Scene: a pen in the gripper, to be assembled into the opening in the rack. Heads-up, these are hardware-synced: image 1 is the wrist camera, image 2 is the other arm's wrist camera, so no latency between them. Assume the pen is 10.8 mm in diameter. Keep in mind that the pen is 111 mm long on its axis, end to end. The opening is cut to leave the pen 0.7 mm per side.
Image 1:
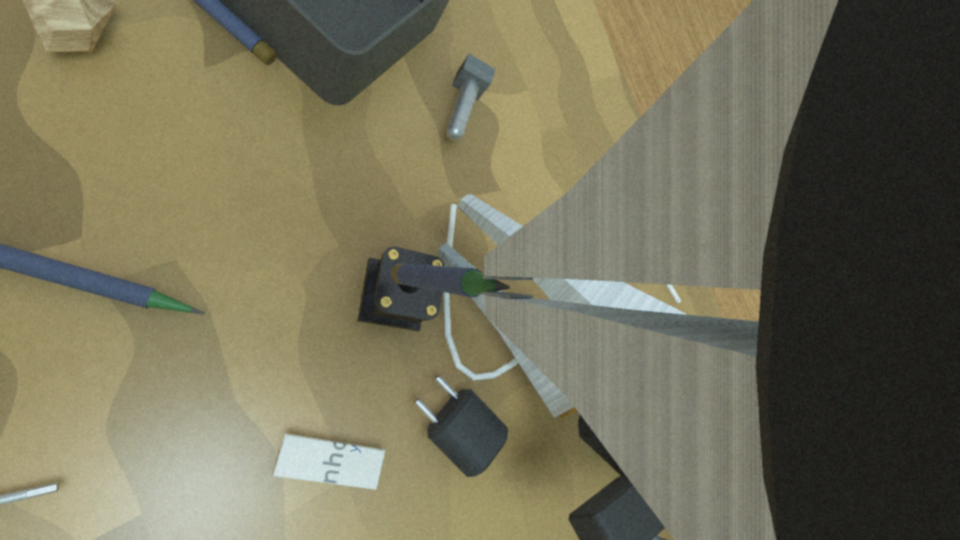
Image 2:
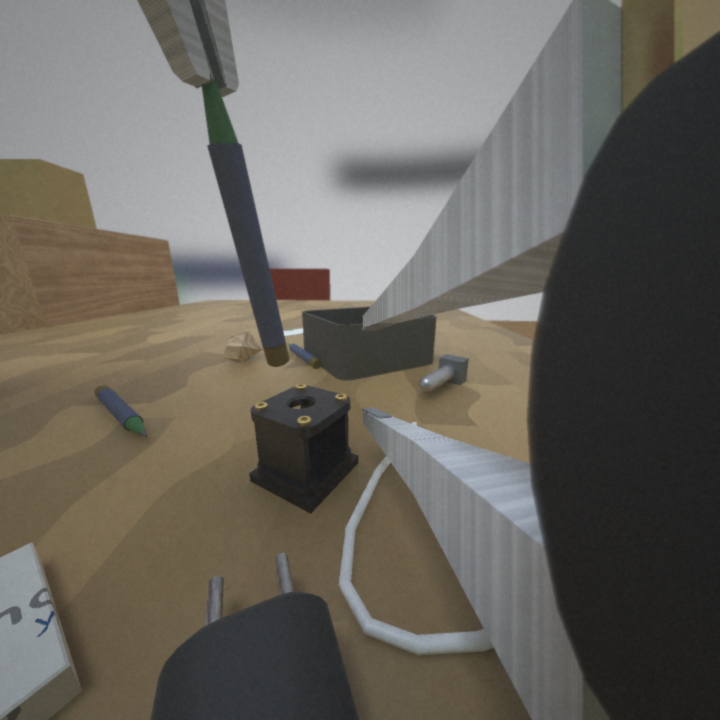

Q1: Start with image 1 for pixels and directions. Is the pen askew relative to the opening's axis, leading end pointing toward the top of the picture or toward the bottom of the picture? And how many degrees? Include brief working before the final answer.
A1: Leading end at (400, 273)
50 mm back along its center line: (436, 278)
If it were straight, that would be at (433, 248)
The difference has a component of 28.3 px toward the bottom of the picture
At about 2.22 px/mm, that's 28.3 / 2.22 = 12.7 mm
Its rear end leans asin(12.7 / 50) = 15° that way, so its leading end points toward the top of the picture
Answer: up, 15°
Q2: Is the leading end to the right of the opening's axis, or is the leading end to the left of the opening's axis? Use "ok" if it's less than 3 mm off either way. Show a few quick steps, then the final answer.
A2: Leading end at (400, 273), opening at (409, 281)
Gap along the axis ≈ 19.8 mm
Pushed straight in, it lands at (390, 281)
Its miss has a component of 19.0 px to the left
Scale that way ≈ 1.71 px/mm
Offset = 19.0 / 1.71 = 11.1 mm
Answer: left
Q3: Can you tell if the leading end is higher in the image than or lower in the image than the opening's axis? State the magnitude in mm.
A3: lower, 1.3 mm
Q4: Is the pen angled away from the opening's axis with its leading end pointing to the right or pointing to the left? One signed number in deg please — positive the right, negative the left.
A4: -3
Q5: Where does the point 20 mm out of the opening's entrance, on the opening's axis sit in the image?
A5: (420, 273)
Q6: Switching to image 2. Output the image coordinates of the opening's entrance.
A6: (301, 402)
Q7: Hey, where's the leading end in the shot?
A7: (278, 362)
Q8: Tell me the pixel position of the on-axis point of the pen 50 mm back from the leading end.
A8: (252, 255)
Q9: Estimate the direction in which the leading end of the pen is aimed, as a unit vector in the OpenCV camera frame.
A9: [0.06, 0.85, 0.52]
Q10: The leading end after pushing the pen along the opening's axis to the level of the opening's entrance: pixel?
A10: (281, 399)
